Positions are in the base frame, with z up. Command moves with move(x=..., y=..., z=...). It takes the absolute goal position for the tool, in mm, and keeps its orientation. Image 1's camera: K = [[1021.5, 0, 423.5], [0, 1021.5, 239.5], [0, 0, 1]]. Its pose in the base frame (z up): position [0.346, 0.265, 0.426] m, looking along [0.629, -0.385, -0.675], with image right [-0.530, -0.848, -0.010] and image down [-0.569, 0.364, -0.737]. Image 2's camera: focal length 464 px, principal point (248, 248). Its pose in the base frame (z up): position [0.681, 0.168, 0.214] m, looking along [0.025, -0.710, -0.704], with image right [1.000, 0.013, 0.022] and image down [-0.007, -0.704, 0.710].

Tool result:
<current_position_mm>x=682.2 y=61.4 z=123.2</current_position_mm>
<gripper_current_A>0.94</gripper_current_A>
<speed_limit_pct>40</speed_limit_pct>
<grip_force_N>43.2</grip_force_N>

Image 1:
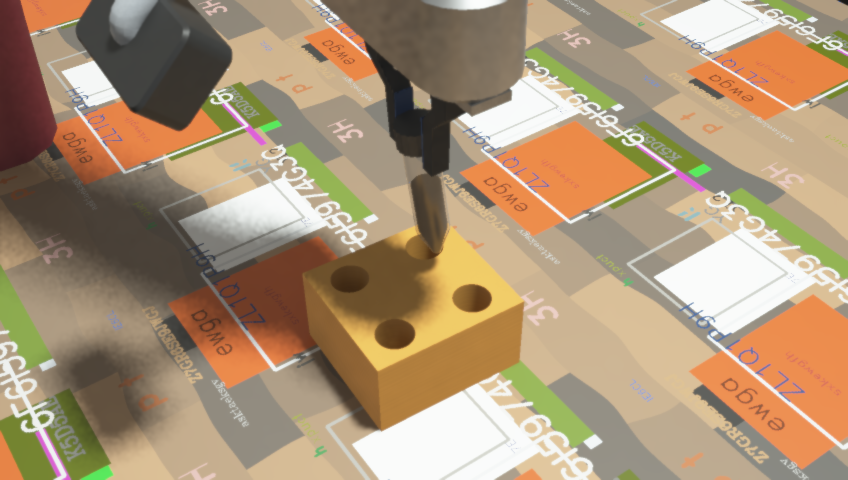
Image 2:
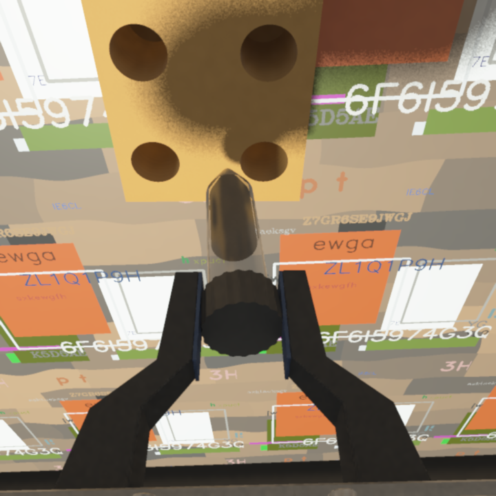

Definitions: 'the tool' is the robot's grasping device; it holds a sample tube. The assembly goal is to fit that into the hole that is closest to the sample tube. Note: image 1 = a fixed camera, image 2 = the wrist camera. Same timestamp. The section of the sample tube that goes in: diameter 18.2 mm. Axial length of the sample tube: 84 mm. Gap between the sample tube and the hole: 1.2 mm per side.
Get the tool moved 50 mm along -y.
move(x=682.2, y=11.4, z=123.2)
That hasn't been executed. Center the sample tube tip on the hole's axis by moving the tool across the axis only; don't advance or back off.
move(x=697.7, y=59.5, z=123.2)
